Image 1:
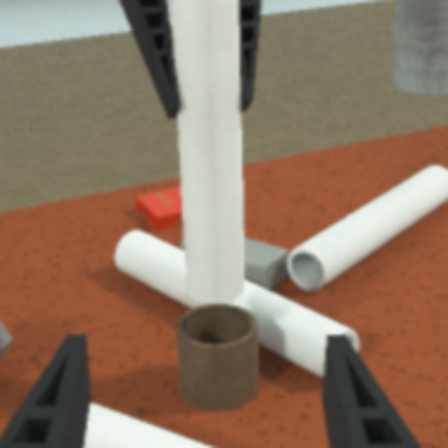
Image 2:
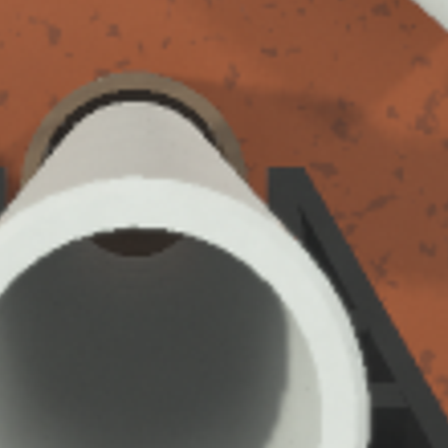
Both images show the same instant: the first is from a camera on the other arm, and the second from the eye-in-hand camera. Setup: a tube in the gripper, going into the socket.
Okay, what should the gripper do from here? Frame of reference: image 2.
It's lined up and straight, so push it straight in.
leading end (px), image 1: (215, 288)
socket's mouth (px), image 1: (216, 324)
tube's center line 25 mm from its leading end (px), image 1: (213, 229)
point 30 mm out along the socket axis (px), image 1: (214, 256)
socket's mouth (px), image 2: (134, 187)
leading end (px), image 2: (134, 187)
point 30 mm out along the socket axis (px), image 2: (133, 207)
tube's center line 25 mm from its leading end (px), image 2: (135, 205)
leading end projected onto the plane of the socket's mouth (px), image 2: (134, 178)
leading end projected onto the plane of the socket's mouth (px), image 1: (217, 326)
